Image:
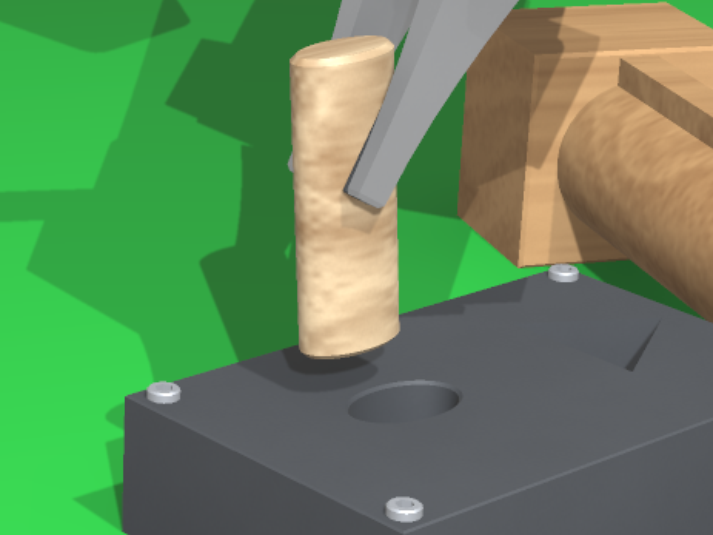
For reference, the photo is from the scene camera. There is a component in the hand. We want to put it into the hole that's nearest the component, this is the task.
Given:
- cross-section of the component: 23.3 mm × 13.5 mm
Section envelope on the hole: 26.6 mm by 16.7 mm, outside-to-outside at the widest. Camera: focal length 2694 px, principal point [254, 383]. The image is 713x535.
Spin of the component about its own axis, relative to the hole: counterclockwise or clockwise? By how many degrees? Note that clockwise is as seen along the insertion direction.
clockwise, 5.8°
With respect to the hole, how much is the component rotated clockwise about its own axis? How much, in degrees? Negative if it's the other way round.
5.8
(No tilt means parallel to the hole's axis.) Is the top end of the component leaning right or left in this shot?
Left.
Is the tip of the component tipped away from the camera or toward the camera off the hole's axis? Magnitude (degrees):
away, 0.8°
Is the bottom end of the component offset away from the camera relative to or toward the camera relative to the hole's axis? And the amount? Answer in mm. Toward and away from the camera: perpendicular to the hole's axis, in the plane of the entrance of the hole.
away, 5.8 mm
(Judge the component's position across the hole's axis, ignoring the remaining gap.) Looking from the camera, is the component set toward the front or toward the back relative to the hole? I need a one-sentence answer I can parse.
It is set toward the back.
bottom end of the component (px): [349, 344]
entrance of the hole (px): [404, 401]
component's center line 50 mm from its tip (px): [343, 105]
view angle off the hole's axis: 67.4°
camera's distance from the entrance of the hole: 54.1 cm
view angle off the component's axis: 67.9°
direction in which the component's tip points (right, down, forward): [0.04, 0.92, 0.39]
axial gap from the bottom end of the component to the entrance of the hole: 9.3 mm
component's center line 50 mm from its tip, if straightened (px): [362, 104]
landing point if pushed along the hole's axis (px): [347, 387]
